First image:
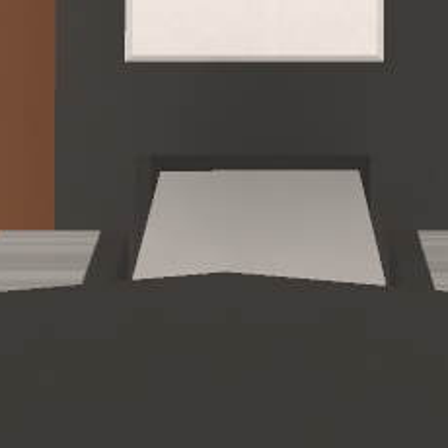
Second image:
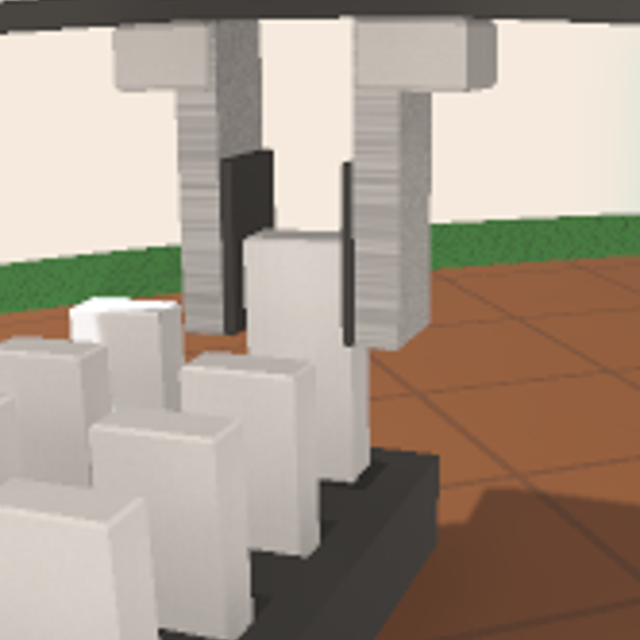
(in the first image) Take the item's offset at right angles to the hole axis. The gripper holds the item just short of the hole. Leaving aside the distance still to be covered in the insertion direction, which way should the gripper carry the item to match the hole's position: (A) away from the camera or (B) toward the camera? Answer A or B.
A
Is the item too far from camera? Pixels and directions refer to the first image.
No
